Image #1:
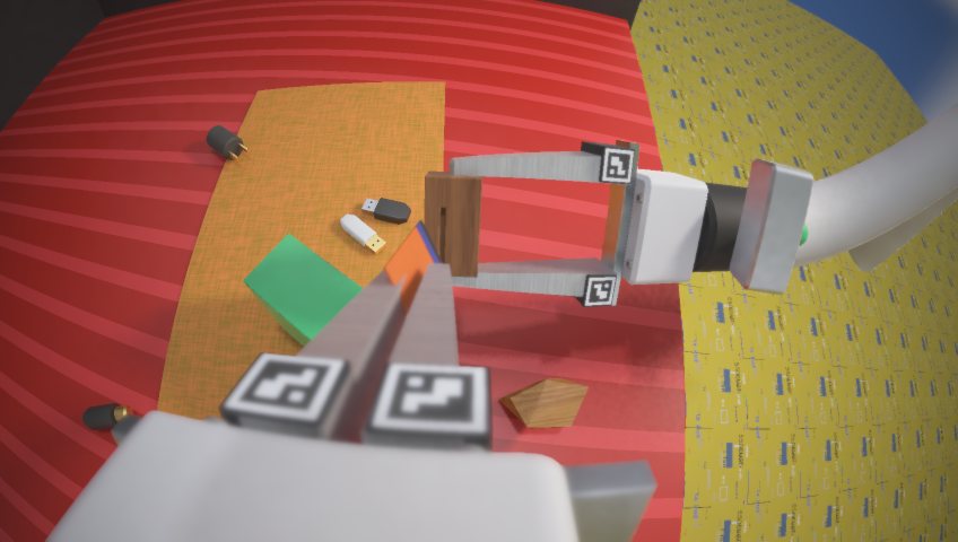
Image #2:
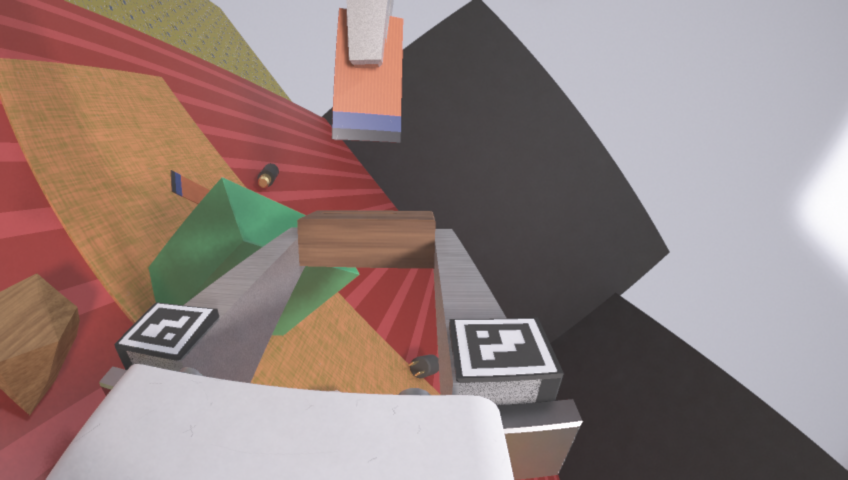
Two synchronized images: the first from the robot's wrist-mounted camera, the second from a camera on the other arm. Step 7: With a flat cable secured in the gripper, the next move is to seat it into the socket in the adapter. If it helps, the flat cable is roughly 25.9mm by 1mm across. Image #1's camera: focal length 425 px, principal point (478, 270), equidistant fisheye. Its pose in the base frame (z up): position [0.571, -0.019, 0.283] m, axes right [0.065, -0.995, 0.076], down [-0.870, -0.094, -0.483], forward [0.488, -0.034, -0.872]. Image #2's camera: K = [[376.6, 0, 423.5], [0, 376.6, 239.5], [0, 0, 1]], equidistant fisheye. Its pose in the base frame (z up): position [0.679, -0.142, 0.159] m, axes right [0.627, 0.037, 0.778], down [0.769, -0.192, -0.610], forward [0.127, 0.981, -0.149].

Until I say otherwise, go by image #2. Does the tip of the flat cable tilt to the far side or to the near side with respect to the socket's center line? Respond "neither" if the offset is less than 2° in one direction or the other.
near side

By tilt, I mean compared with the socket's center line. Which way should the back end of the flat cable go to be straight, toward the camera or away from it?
Toward the camera, by 3°.

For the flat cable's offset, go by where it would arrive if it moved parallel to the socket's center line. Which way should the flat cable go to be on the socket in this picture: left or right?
left

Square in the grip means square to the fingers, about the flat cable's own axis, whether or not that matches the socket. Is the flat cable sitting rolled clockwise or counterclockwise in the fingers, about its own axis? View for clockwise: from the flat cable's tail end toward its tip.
counterclockwise

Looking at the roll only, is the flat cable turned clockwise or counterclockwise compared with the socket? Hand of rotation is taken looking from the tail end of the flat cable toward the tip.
counterclockwise

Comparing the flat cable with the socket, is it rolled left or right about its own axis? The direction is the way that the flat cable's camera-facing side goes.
right

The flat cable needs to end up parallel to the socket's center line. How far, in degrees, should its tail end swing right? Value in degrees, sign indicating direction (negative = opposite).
0

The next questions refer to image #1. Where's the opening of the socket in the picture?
(442, 237)

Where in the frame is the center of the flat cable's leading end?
(435, 250)

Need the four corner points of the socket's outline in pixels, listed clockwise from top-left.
(440, 207), (445, 207), (444, 267), (438, 266)

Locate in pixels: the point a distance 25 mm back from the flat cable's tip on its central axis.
(423, 274)

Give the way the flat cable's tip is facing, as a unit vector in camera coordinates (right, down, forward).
[0.06, -0.36, 0.93]

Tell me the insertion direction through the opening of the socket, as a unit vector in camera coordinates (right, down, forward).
[0.00, -0.36, 0.93]

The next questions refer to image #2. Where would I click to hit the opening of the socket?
(358, 212)

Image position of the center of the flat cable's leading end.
(367, 140)

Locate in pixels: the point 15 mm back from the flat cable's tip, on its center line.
(368, 100)

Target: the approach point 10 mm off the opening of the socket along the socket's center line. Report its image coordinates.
(358, 185)

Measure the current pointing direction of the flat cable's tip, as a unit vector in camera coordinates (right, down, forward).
[-0.01, 0.99, 0.14]

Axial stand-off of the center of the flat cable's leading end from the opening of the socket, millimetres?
26.2 mm

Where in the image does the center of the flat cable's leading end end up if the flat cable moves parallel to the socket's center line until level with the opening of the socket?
(366, 212)

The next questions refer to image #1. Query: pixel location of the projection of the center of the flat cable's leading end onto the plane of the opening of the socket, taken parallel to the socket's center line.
(441, 231)
